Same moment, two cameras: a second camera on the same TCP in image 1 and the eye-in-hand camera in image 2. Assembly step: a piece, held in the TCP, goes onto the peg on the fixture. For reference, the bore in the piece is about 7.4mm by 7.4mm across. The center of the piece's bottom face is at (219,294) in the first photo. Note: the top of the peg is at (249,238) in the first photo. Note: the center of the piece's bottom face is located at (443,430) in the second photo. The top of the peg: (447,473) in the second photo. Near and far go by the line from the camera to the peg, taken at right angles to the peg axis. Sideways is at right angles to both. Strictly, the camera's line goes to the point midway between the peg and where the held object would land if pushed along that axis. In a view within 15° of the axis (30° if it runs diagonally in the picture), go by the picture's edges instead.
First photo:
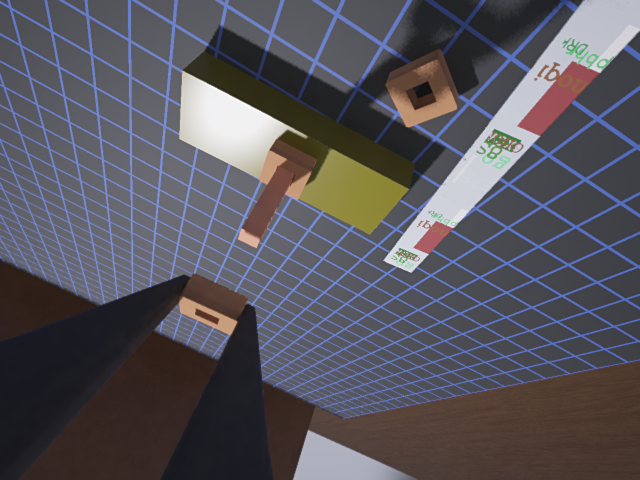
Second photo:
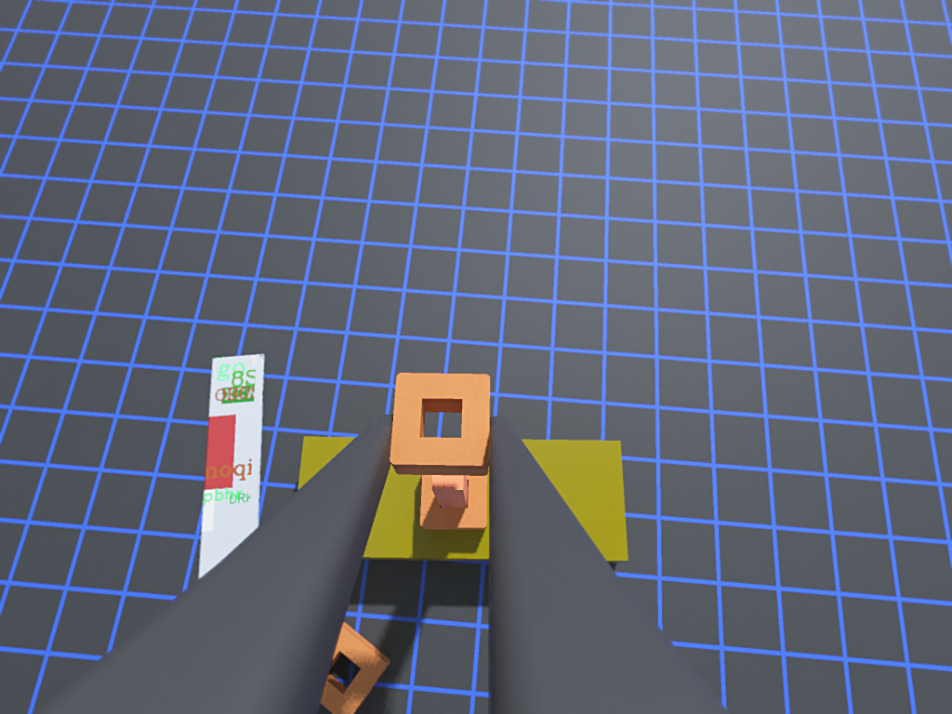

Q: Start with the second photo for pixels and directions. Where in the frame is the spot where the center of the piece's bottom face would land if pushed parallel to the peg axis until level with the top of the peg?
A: (448,451)

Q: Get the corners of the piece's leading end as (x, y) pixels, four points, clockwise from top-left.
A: (401,388), (489,389), (488,476), (395,474)

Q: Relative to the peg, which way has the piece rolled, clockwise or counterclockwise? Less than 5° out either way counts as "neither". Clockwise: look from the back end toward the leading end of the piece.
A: neither

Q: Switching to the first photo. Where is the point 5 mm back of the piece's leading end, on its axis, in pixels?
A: (211,309)

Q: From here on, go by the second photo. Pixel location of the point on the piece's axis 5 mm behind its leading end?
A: (442,422)

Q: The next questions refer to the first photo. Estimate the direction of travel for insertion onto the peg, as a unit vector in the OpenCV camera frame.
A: [0.30, -0.74, 0.60]

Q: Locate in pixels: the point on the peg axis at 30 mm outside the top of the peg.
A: (204,318)

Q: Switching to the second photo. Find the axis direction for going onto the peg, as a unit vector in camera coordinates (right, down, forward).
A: [0.00, 0.35, 0.94]

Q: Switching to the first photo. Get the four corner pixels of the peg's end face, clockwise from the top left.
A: (241,228), (260,237), (256,248), (238,239)

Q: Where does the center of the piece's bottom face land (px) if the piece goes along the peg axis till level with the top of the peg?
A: (246,245)

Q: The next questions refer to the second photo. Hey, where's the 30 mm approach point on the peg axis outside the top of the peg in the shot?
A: (438,445)

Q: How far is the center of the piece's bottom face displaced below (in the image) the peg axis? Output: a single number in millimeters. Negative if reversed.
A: -4.9

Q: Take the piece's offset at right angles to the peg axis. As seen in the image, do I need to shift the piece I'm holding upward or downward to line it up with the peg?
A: downward

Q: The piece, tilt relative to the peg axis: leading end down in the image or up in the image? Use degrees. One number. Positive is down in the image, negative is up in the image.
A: 5

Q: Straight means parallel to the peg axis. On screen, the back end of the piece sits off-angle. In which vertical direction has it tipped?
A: Up

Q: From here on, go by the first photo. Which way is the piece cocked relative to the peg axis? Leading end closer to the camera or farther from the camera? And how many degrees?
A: closer, 5°

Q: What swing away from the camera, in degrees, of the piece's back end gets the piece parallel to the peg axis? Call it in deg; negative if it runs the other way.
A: -5
